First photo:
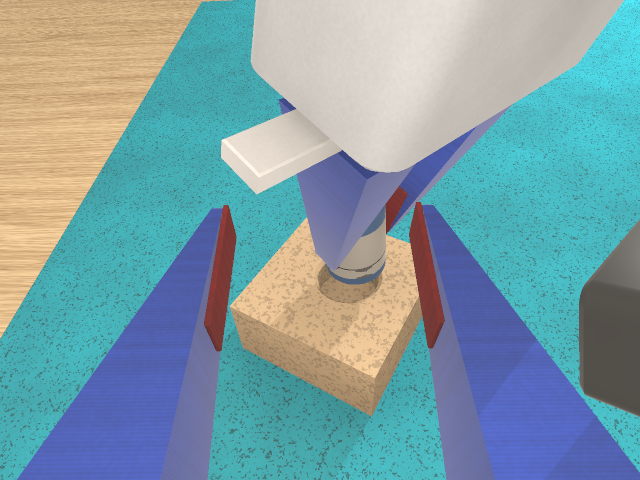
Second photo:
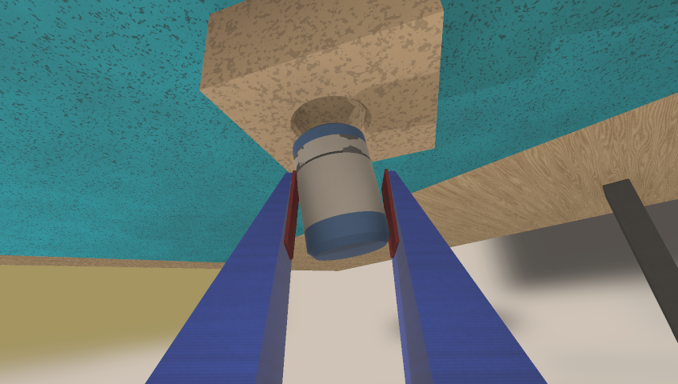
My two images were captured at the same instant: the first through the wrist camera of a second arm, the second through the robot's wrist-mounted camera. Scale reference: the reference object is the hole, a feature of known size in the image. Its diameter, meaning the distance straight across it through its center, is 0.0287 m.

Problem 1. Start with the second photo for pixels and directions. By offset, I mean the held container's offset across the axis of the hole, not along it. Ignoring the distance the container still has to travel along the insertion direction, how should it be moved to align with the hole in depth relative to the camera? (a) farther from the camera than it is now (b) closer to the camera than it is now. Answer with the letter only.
a
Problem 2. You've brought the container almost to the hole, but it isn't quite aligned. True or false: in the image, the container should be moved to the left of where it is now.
False
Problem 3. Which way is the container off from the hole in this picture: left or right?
left
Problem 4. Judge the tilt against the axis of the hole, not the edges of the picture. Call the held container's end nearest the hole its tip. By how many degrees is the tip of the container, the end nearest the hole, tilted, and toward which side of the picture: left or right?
6° to the left
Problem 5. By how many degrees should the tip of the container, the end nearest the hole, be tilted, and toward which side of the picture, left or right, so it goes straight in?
6° to the right
